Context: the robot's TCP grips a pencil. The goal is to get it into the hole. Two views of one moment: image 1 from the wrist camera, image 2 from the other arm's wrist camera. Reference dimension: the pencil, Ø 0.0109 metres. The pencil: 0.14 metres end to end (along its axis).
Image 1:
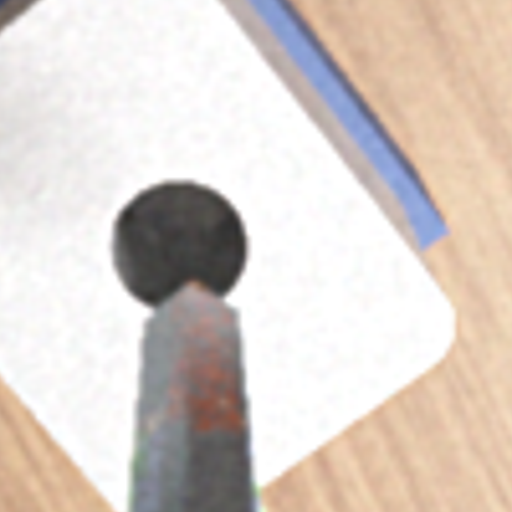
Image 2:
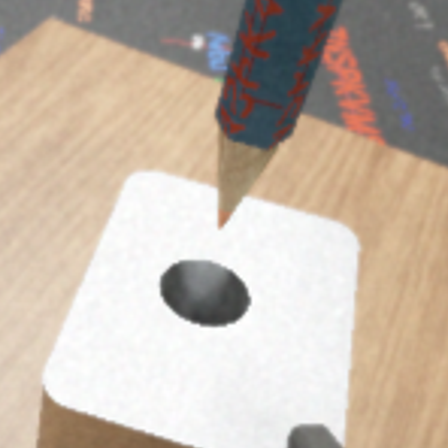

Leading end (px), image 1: (195, 287)
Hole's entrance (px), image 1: (179, 248)
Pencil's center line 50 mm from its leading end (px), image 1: (196, 462)
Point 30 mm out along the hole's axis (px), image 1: (178, 329)
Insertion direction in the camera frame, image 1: [0.00, -0.36, 0.93]
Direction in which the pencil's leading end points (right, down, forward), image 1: [0.00, -0.37, 0.93]
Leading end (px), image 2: (219, 227)
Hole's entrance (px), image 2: (204, 291)
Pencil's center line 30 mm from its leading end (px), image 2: (277, 48)
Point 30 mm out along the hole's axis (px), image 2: (254, 140)
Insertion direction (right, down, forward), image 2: [-0.12, 0.66, 0.74]
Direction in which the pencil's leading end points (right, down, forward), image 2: [-0.13, 0.66, 0.74]
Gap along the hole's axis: 13 mm
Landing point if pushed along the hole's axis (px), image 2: (201, 283)
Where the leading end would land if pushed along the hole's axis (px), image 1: (194, 255)

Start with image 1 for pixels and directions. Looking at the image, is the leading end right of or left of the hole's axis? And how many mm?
Right, 2 mm

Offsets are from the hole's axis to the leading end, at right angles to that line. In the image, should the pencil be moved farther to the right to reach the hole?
No

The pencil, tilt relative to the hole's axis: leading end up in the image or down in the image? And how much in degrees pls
0°
